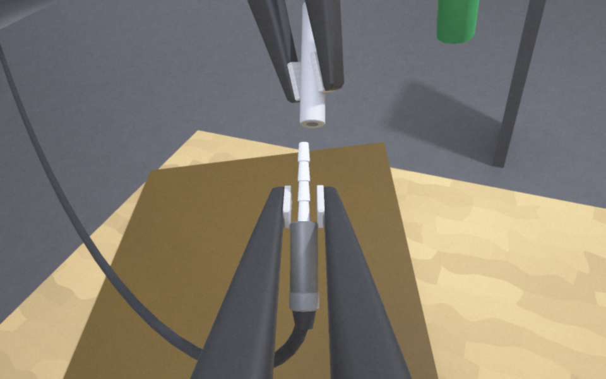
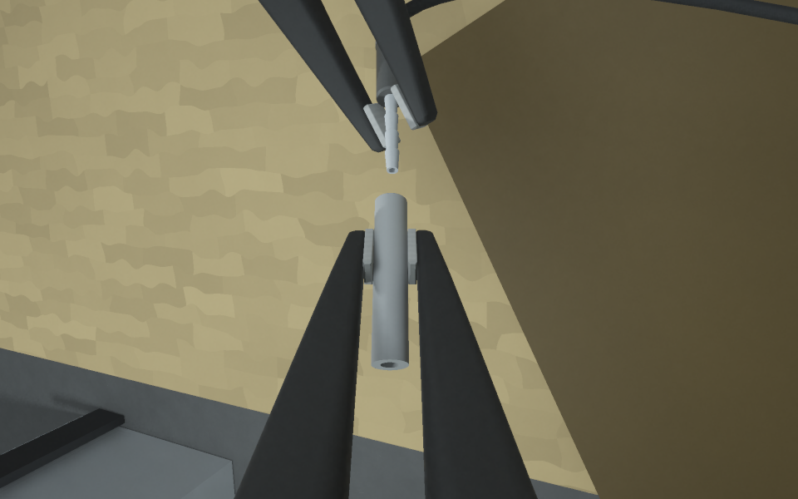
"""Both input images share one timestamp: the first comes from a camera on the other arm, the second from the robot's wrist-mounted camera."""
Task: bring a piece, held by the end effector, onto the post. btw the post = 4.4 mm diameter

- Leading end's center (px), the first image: (312, 124)
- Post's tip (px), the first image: (303, 143)
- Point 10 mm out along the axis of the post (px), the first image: (303, 117)
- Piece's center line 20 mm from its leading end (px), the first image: (313, 74)
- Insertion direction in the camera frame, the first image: [0.00, 0.99, -0.17]
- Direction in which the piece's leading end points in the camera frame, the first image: [-0.02, 0.99, -0.17]
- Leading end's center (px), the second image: (391, 201)
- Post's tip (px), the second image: (392, 170)
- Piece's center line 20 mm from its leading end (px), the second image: (390, 262)
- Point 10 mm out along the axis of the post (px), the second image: (392, 198)
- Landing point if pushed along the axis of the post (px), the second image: (390, 178)
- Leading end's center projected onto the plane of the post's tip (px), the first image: (312, 145)
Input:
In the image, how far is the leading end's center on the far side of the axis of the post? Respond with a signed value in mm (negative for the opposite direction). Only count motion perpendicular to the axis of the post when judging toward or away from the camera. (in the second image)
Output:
4.1
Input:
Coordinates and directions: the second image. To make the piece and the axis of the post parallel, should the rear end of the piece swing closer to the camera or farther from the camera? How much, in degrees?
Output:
1 degree closer
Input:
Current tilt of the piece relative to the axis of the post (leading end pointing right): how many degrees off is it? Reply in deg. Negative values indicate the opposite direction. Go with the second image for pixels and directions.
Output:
1
